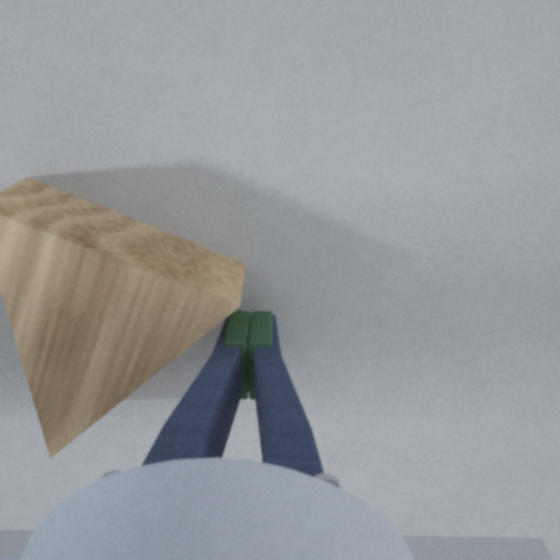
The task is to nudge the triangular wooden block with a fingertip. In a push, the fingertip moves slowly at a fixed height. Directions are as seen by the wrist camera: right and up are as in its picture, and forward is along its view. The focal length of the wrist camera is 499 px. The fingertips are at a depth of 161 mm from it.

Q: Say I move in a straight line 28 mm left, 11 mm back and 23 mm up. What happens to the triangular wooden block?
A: It slides, and turns counterclockwise by about 35° (seen from above).
